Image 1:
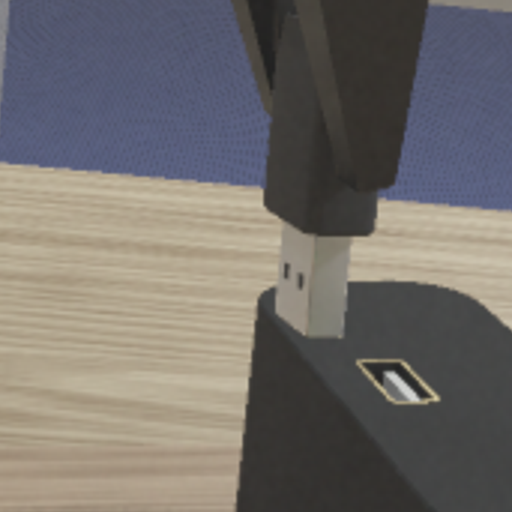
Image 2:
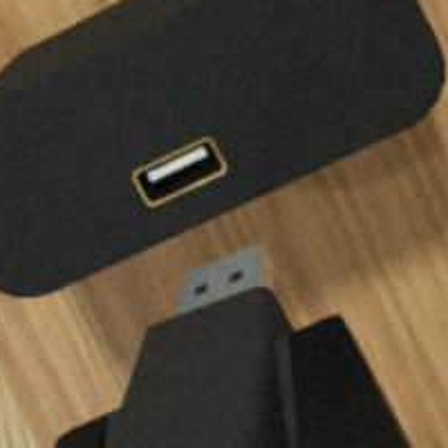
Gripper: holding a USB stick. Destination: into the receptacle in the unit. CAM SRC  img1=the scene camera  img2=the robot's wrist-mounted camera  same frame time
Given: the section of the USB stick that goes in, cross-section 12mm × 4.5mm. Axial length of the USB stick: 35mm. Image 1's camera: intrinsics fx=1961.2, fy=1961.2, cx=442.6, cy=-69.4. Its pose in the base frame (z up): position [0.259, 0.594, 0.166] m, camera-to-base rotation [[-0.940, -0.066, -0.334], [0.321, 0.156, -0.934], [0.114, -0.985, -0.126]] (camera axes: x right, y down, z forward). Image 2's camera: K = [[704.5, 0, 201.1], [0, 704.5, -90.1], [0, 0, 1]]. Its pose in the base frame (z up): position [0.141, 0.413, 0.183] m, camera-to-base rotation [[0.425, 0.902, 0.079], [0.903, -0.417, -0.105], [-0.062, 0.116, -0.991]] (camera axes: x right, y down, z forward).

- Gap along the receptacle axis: 8 mm
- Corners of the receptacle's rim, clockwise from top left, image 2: (134, 174), (208, 139), (224, 169), (150, 204)
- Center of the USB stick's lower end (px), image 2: (231, 269)
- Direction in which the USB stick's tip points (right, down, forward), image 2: [0.17, -0.15, 0.97]
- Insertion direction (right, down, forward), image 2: [0.06, -0.12, 0.99]
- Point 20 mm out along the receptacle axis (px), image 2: (164, 251)

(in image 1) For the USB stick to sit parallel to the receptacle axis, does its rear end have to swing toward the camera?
Yes

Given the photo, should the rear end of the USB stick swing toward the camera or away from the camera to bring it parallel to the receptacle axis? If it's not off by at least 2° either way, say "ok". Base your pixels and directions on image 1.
Toward
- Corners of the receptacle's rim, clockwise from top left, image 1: (358, 361), (399, 360), (436, 400), (394, 401)
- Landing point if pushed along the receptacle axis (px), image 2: (232, 237)
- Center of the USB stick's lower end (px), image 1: (307, 325)
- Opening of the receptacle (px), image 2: (179, 172)

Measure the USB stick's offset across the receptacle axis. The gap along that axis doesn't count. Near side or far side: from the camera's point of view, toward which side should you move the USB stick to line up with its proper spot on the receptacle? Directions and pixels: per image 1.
Far side
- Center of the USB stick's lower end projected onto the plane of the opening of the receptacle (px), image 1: (300, 391)

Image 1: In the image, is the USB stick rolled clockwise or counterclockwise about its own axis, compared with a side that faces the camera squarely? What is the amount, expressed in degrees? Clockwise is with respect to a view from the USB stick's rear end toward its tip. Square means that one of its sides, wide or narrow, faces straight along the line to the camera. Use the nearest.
19° counterclockwise
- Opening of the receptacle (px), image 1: (396, 380)
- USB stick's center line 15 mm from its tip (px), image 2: (216, 351)
